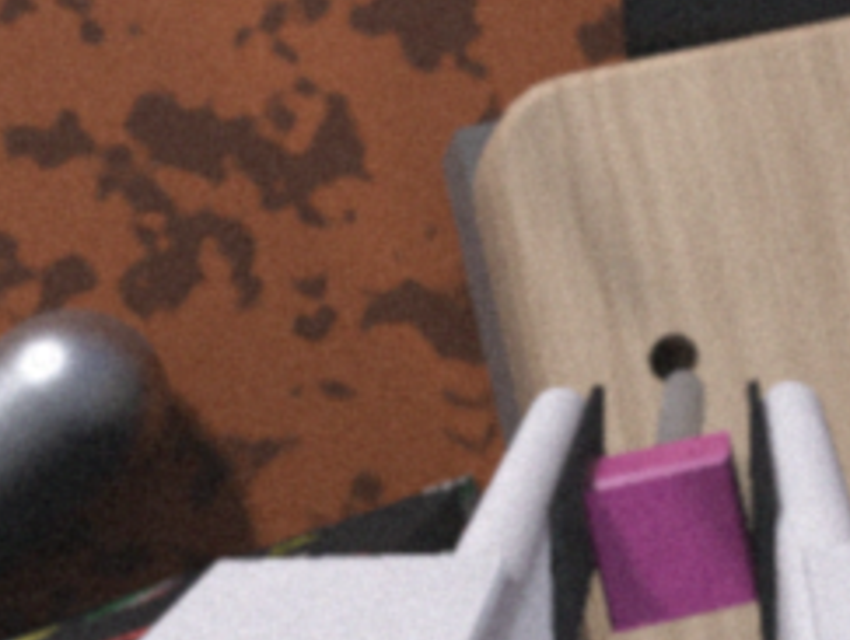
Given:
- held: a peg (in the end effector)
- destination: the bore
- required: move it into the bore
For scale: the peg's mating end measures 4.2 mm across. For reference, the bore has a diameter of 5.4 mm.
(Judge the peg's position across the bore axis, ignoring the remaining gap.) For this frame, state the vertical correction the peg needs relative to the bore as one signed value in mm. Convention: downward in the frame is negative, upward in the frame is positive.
+3.2 mm
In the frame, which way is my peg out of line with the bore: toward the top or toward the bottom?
bottom
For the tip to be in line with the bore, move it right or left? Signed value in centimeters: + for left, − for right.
+0.01
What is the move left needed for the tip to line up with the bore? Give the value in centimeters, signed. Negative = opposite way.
+0.01
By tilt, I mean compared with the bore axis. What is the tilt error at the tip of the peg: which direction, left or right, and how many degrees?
Right, 10°
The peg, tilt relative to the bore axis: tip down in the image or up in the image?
up
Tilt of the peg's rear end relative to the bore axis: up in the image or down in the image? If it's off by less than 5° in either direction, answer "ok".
down
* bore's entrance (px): [674, 359]
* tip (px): [684, 390]
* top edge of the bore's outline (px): [674, 333]
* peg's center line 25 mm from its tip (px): [679, 444]
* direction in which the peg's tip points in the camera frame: [-0.03, -0.06, 1.00]
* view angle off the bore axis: 9°
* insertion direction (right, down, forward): [-0.21, 0.11, 0.97]
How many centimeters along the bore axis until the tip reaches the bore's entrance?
Unclear from nearly end-on: probably 0.00 to 1.80 cm. A look from the side would help.
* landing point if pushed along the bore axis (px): [675, 390]
